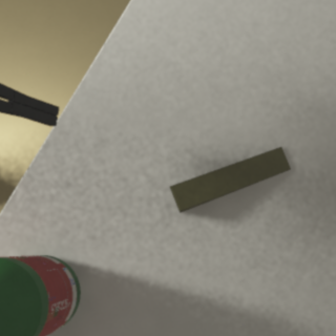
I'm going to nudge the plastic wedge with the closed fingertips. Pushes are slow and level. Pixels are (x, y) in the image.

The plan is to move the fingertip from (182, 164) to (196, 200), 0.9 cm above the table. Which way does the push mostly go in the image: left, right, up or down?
down

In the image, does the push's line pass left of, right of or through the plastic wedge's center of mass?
Left of it

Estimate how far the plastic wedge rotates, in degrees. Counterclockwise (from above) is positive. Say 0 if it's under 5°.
25
